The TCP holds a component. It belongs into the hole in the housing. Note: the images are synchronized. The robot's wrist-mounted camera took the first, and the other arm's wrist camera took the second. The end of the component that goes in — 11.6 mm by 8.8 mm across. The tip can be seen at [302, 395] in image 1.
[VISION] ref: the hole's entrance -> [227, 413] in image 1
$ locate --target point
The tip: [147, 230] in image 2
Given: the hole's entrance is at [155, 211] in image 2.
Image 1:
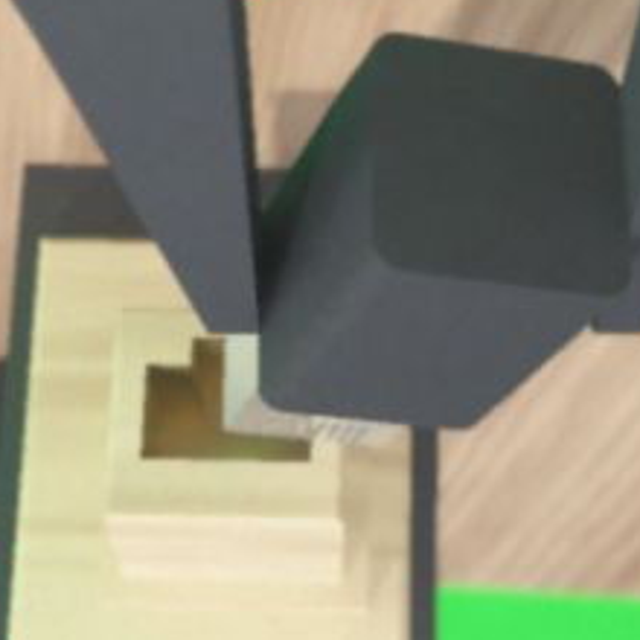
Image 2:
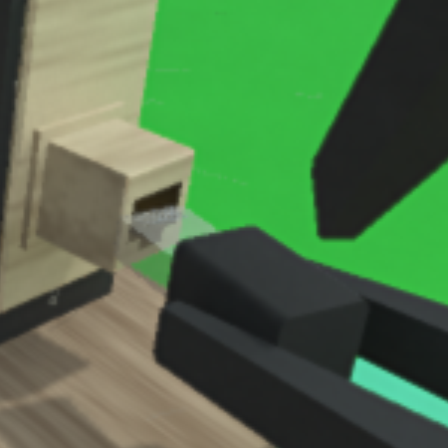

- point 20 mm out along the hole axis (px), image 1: [212, 304]
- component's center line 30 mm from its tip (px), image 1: [449, 223]
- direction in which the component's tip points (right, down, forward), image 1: [-0.30, 0.34, 0.89]
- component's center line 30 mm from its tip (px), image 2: [276, 326]
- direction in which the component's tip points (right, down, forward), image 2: [-0.47, -0.45, 0.76]
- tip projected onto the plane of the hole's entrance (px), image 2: [133, 223]
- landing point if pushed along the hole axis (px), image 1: [303, 409]
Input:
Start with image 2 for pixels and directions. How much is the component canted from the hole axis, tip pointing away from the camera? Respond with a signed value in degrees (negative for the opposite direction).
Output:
15
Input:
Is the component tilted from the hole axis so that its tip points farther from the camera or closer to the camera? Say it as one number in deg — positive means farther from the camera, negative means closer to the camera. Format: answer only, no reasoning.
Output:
15
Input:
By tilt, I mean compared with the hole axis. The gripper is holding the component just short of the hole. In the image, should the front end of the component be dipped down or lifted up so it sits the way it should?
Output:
down
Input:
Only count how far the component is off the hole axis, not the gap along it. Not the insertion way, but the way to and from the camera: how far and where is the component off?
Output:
4.6 mm too close to the camera
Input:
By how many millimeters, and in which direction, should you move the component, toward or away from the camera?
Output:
4.6 mm away from the camera
